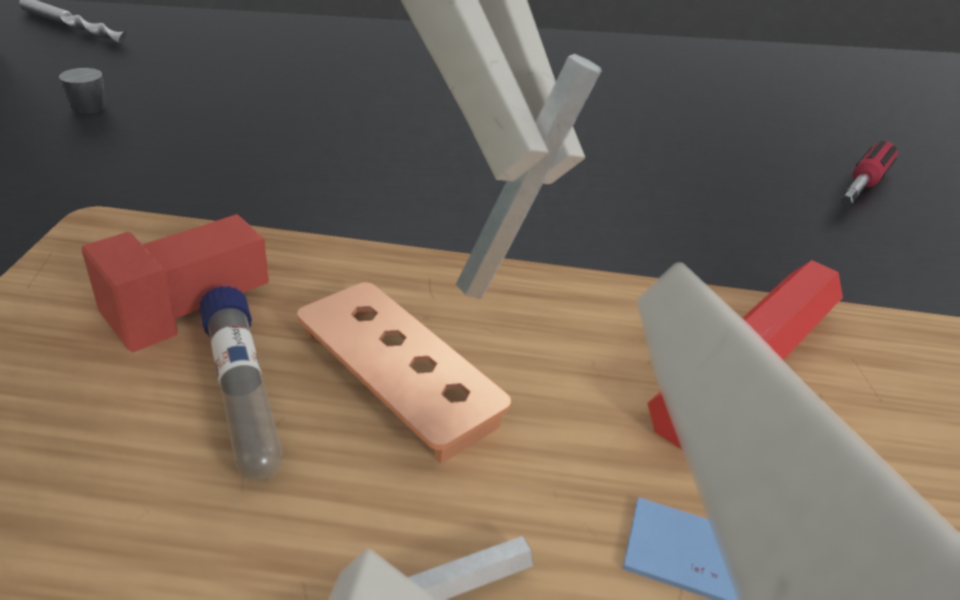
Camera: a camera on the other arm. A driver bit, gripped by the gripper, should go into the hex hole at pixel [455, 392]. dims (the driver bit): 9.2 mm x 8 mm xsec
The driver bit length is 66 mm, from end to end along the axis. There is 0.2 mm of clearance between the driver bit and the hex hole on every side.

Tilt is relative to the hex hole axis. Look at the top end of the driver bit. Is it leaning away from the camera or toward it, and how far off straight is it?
Away from the camera, 9 degrees
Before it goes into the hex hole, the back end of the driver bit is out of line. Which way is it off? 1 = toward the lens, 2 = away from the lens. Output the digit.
2
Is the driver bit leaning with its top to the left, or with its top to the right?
Top to the right
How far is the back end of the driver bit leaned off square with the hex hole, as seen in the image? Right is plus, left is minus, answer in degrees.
19°
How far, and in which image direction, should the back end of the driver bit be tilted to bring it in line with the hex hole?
19° to the left
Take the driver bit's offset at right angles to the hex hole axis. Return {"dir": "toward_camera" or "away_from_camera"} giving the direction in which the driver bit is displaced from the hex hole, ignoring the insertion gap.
{"dir": "toward_camera"}
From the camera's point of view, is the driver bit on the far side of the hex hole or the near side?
The near side
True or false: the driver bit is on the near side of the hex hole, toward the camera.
True
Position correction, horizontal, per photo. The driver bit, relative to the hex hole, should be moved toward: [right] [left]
Left
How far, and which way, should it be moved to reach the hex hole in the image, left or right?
1.3 mm left
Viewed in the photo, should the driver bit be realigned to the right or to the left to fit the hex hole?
Left
